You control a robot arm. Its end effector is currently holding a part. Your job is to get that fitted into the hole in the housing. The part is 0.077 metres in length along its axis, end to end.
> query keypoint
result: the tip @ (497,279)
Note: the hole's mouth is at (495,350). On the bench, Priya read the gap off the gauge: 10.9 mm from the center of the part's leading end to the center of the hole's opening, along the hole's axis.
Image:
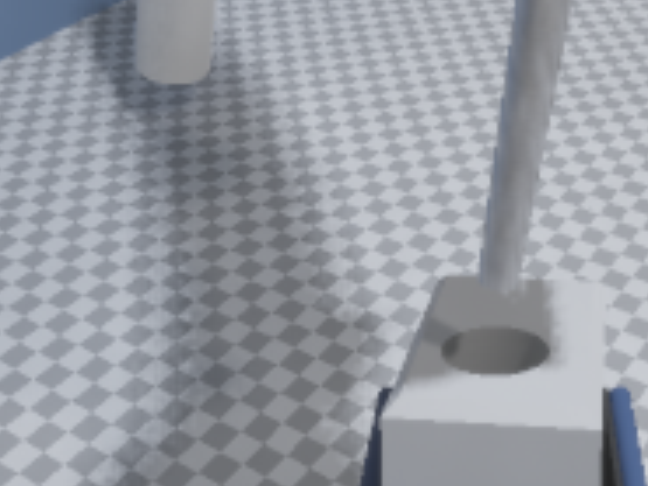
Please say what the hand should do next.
Swing the part's back end 8 degrees left and 9 degrees farther from the camera, pivoting on its tip. Shift the part 3.7 mm farther from the camera. Then guide it straight in.
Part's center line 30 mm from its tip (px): (536,42)
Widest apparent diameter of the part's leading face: 42 px
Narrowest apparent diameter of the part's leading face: 22 px
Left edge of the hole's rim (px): (440,350)
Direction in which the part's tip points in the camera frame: [-0.14, 0.91, 0.40]
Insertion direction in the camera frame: [-0.01, 0.97, 0.25]
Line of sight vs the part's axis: 58 degrees
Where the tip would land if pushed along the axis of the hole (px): (497,363)
